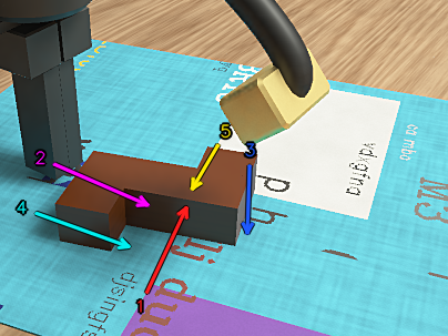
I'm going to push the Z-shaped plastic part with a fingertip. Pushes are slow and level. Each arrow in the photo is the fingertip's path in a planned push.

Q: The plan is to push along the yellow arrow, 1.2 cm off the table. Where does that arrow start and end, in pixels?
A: From [217, 145] to [192, 188]

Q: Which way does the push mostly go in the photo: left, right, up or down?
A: down

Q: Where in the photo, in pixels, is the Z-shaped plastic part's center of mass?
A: [161, 196]

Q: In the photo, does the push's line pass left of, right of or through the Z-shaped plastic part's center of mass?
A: Right of it

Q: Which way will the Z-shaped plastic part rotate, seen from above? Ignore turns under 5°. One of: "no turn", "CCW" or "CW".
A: CW
